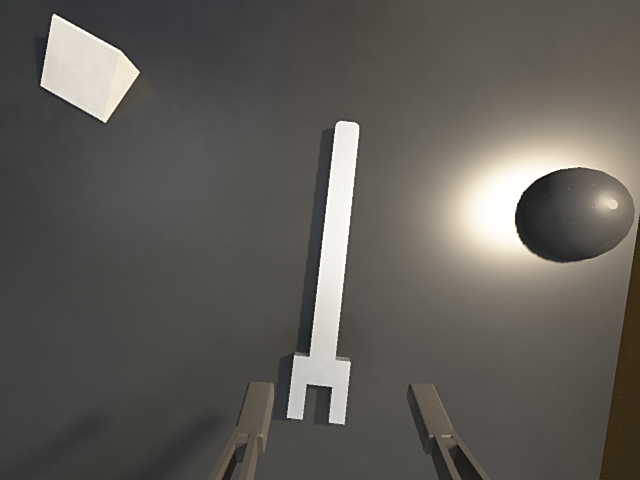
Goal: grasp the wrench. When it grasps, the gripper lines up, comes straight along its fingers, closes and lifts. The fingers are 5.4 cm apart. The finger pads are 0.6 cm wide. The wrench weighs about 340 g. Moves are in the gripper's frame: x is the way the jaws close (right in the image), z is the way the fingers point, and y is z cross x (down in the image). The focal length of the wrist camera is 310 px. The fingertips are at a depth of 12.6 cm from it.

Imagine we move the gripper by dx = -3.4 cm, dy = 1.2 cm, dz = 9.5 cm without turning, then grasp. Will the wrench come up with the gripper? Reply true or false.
false

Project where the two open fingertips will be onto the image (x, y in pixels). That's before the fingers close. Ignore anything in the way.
(244, 298) and (320, 299)

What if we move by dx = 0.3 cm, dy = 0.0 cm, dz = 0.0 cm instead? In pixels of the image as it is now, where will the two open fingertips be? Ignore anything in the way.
(282, 390) and (415, 391)

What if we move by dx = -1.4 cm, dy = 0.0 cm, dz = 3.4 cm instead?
(255, 337) and (361, 338)

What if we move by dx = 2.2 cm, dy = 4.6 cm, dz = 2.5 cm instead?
(325, 422) and (427, 423)

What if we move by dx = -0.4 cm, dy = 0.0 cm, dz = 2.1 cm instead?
(270, 355) and (385, 356)

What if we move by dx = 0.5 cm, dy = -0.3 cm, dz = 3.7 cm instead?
(293, 329) and (398, 330)

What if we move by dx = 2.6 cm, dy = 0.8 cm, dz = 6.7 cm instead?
(331, 316) and (418, 317)
